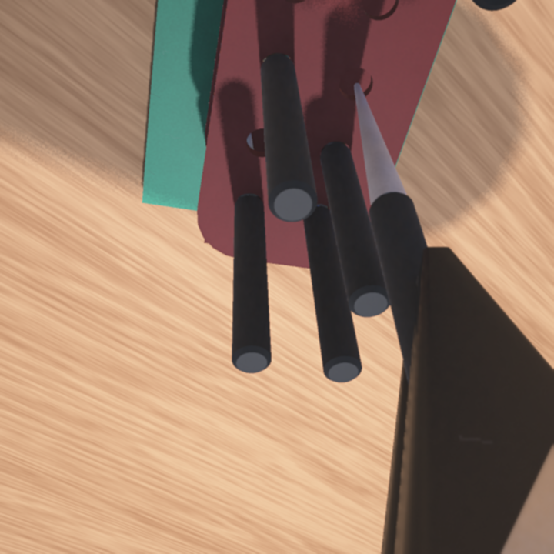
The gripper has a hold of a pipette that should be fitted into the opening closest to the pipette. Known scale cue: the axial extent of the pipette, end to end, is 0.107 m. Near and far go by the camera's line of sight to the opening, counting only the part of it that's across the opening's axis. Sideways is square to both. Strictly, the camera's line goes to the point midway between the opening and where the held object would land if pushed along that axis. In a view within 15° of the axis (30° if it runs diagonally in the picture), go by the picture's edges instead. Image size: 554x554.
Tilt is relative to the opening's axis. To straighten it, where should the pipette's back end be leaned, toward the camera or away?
It should be leaned toward the camera.

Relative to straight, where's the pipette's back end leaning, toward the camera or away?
It's leaning away from the camera.

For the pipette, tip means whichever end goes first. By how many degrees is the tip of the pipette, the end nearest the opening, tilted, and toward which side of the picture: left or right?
2° to the right

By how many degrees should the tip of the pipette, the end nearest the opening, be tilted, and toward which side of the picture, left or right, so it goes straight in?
2° to the left

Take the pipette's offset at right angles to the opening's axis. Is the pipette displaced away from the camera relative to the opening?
No

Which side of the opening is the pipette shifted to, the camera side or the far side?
The camera side, 0.8 mm.
